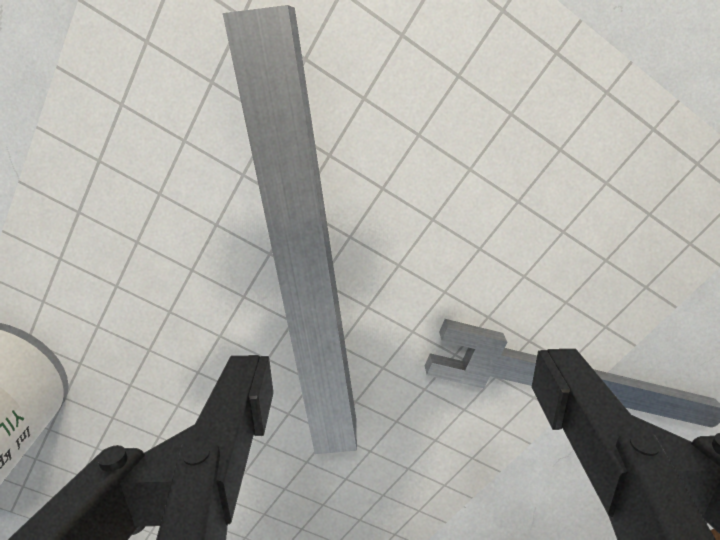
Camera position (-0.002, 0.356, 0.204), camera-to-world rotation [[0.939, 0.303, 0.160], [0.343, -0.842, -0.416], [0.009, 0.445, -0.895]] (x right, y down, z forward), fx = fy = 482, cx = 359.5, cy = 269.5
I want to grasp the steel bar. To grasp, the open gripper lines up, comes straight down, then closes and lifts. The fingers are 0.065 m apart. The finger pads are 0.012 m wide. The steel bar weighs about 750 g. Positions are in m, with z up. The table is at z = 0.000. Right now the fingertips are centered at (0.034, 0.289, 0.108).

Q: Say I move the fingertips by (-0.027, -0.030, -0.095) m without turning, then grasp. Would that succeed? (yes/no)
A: yes

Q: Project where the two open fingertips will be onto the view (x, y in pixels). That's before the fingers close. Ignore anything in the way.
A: (228, 271) and (376, 268)

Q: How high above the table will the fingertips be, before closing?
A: 0.013 m

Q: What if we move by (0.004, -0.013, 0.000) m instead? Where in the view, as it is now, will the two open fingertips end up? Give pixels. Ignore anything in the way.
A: (273, 415) and (523, 410)

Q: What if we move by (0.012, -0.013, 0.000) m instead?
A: (301, 422) and (548, 417)

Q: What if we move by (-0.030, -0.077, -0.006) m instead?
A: (118, 518) and (324, 514)

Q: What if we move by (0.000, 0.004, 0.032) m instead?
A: (251, 466) and (601, 459)
